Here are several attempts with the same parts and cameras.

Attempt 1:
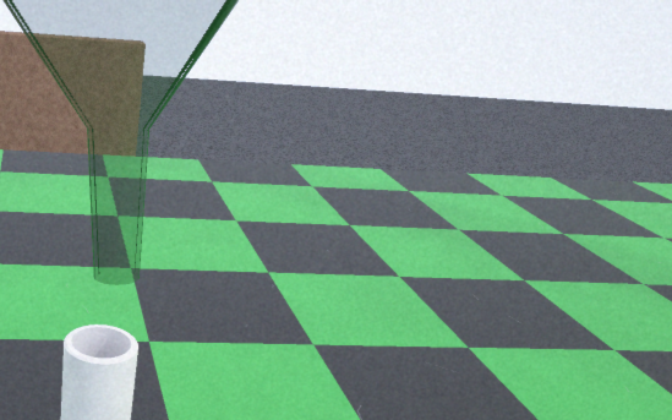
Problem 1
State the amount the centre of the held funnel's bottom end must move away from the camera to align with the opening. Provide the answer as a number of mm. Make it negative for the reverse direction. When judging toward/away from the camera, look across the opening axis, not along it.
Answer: -2
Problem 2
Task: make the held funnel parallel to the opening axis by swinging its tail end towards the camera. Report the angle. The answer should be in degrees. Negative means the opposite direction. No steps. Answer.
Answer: 5
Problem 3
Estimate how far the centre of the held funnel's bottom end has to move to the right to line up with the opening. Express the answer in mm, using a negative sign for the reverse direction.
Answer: -2
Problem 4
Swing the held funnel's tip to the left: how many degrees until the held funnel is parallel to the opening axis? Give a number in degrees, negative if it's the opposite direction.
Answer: 4

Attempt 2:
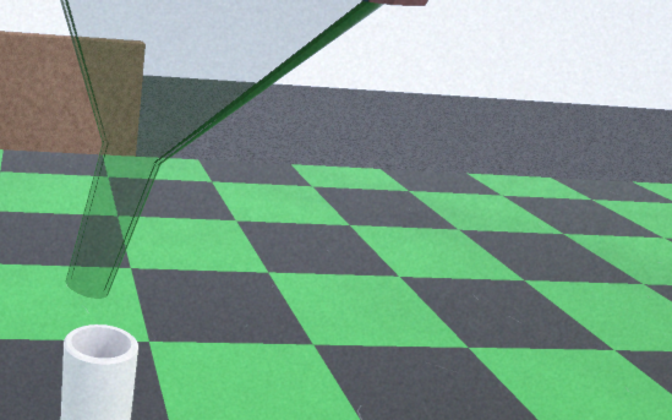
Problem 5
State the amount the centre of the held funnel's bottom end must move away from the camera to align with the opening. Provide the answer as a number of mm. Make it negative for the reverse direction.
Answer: -3
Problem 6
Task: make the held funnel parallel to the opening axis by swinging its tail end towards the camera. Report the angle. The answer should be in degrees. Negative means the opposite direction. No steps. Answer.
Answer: 1
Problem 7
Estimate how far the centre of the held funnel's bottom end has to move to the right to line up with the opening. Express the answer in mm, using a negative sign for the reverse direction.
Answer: 3
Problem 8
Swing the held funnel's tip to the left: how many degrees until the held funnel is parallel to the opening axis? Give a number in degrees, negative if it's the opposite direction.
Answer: -14

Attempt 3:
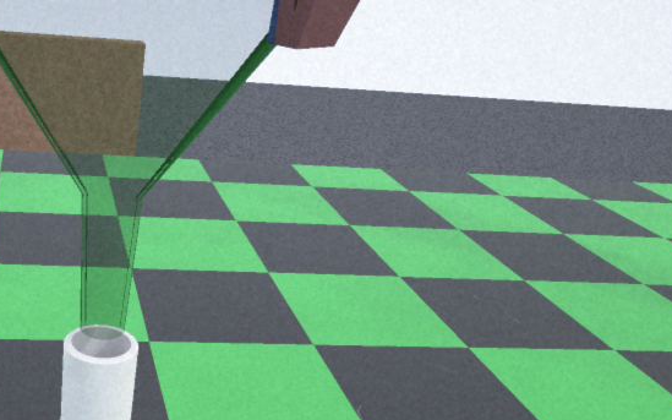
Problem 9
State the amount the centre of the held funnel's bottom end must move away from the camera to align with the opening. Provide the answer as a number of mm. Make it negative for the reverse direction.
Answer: 0
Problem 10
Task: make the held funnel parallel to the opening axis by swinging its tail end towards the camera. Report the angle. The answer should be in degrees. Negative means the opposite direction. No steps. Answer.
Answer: 0
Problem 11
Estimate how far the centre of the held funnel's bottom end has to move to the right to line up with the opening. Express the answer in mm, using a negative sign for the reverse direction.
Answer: 0
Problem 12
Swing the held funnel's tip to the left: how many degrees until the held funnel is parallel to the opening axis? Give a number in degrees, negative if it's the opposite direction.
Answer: 0

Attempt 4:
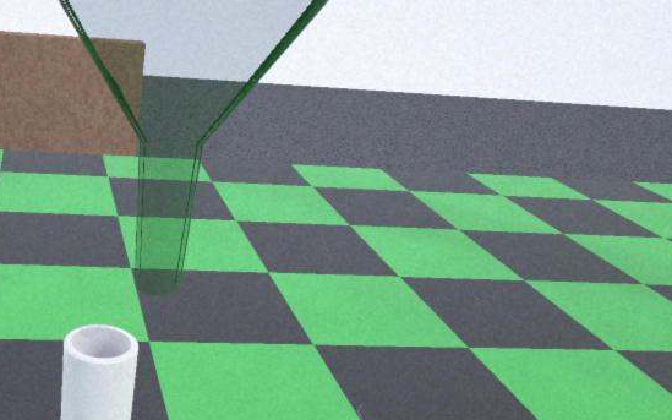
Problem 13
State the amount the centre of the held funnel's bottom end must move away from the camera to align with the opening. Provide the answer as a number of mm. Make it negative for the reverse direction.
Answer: -1
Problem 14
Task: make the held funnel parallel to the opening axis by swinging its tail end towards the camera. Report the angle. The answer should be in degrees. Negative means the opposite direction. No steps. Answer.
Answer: -1
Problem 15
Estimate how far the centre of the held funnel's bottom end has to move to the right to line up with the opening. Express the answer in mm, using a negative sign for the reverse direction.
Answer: -9
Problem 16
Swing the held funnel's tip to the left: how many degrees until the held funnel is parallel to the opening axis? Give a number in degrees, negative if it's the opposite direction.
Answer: 1
